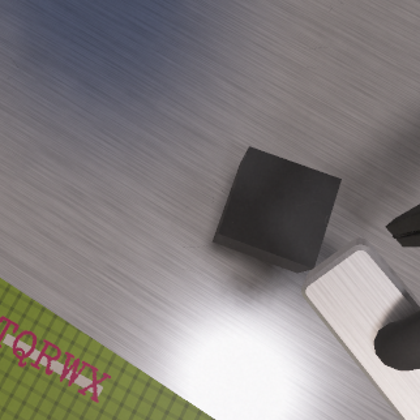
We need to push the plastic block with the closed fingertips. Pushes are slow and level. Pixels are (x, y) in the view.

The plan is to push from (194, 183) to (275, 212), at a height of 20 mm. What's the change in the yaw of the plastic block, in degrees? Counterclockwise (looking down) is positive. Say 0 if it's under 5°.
0
